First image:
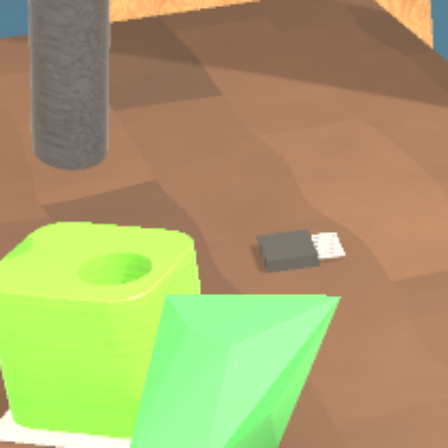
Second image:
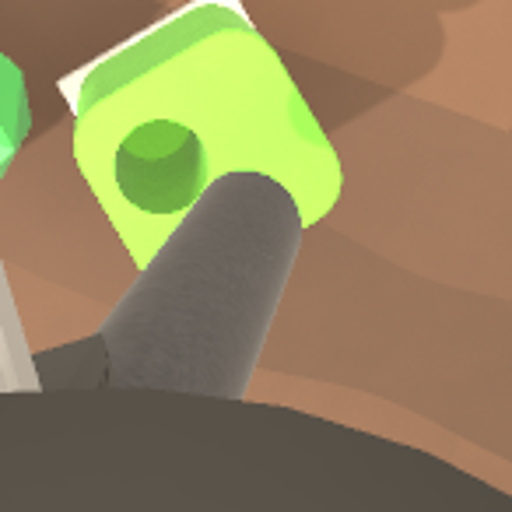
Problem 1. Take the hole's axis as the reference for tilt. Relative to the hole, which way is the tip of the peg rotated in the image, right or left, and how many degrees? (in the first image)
Left, 7.7 degrees

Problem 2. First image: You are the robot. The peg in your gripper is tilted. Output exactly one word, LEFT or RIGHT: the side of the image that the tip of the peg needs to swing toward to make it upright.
RIGHT

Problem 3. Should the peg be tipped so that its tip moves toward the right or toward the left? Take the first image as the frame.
Its tip should move toward the right.

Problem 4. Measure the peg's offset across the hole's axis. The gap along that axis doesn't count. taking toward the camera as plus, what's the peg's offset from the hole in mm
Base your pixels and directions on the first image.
-13.4 mm

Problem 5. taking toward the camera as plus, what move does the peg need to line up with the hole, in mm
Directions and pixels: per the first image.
+13.4 mm

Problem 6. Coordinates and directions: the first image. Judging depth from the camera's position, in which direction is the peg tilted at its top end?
Toward the camera's position

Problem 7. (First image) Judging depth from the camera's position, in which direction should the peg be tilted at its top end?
Away from the camera's position

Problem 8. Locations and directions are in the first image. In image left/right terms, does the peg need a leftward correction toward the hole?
No
